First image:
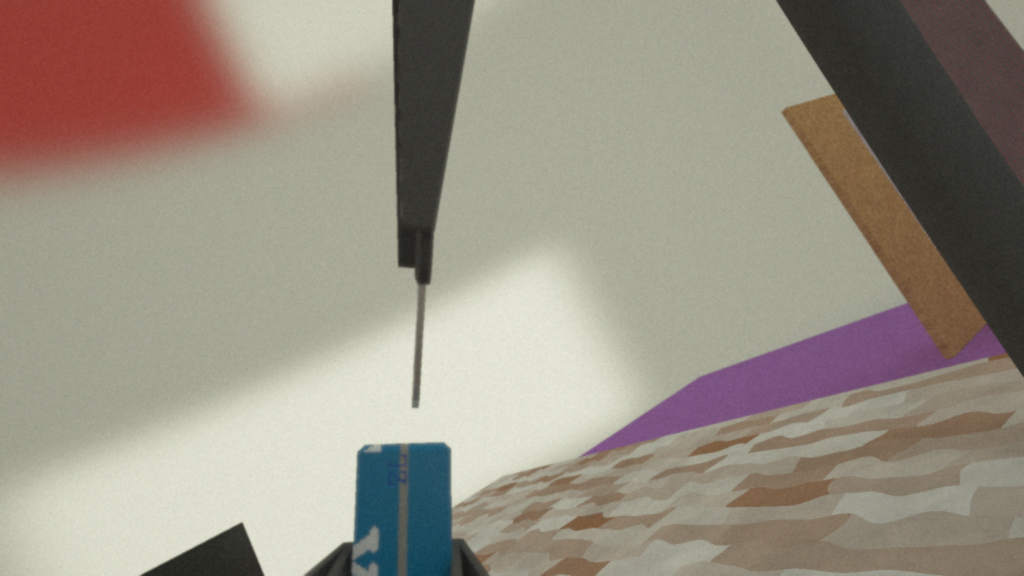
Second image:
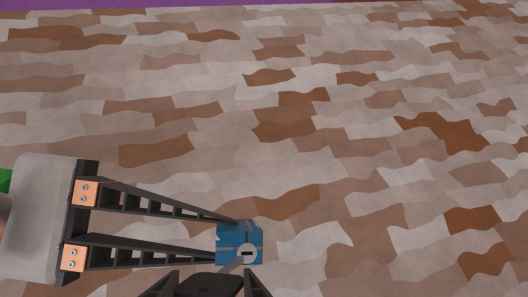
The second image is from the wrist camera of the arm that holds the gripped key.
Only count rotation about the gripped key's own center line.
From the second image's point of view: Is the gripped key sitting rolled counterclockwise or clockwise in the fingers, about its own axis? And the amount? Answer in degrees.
0°
